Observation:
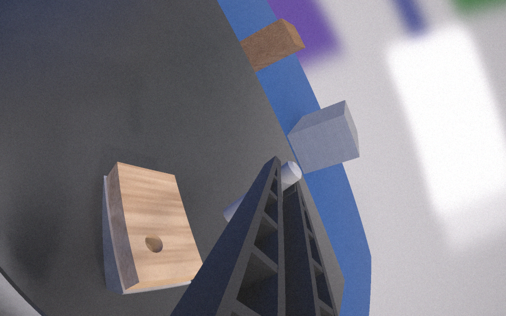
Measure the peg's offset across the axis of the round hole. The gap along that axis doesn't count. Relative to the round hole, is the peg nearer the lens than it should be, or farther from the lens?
Farther
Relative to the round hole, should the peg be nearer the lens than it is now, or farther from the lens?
Nearer
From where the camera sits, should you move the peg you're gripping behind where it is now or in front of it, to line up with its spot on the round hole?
In front
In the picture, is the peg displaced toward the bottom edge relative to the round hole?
Yes
